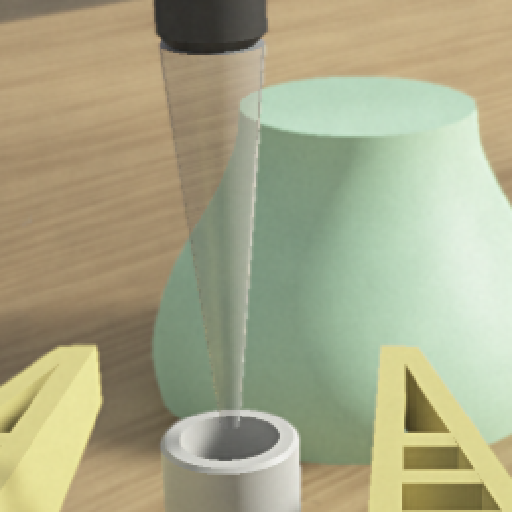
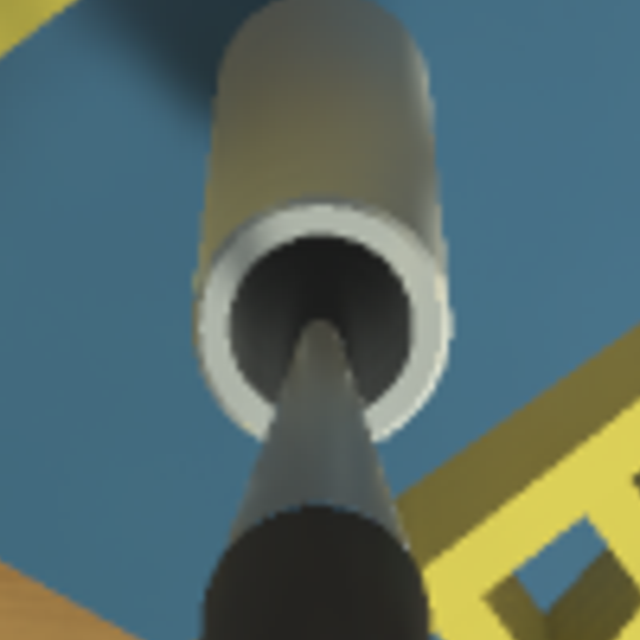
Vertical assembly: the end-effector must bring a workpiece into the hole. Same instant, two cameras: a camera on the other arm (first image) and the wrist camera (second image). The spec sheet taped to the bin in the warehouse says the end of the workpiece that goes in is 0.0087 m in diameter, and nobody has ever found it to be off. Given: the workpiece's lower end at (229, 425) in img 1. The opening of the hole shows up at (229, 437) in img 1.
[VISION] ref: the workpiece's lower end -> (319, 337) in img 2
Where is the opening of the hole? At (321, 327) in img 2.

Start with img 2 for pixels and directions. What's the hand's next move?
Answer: It's lined up and straight, so guide it straight in.
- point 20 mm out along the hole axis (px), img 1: (220, 230)
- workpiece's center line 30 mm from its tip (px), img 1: (214, 102)
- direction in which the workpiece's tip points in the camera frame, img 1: [-0.01, 0.91, 0.41]
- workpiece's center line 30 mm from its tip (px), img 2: (317, 566)
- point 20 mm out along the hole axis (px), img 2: (319, 468)
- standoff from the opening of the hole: 1.3 mm
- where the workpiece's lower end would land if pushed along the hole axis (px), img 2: (319, 329)
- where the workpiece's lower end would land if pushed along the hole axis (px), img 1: (230, 438)
